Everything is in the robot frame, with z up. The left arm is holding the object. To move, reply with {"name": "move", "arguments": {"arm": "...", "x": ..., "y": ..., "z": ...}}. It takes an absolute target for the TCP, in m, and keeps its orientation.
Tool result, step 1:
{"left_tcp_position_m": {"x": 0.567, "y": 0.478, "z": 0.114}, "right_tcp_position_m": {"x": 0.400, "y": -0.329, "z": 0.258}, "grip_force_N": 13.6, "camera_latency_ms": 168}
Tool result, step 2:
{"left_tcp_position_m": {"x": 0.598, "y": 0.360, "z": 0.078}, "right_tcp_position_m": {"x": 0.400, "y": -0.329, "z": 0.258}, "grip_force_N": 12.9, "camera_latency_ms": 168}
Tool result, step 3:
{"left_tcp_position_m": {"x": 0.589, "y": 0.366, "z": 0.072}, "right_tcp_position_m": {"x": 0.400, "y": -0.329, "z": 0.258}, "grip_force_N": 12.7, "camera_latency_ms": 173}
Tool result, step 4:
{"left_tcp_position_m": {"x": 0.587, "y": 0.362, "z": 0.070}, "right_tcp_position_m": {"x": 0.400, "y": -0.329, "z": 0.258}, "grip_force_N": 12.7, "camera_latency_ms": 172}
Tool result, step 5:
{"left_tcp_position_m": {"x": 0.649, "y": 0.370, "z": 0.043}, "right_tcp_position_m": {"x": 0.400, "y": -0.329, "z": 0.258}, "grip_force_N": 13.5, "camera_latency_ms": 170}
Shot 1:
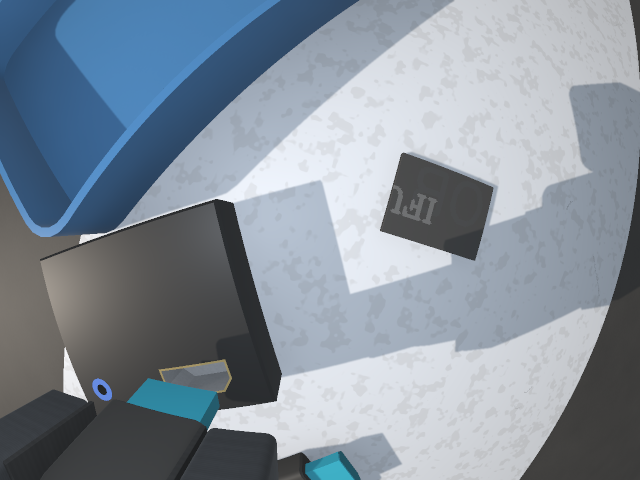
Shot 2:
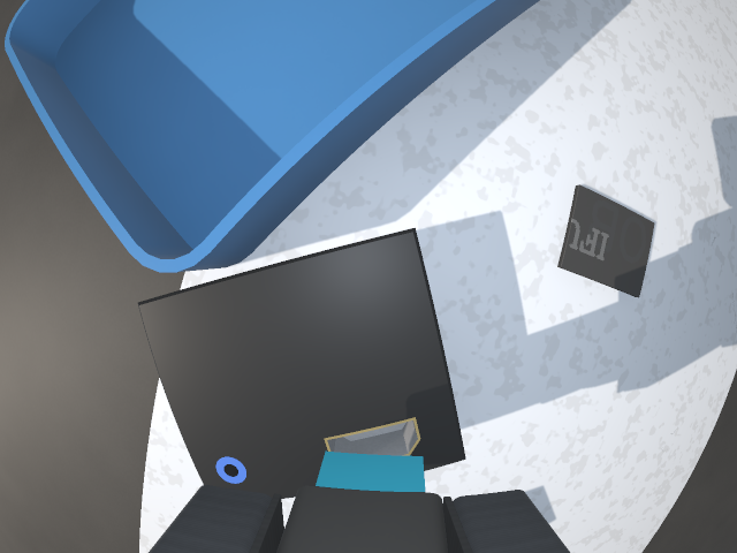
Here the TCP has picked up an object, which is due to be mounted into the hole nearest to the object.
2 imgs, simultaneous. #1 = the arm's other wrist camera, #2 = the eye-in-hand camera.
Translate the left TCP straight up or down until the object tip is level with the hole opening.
{"name": "move", "arguments": {"arm": "left", "x": 0.649, "y": 0.370, "z": 0.035}}

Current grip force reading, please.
13.5 N

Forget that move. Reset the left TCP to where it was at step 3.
{"name": "move", "arguments": {"arm": "left", "x": 0.589, "y": 0.366, "z": 0.072}}
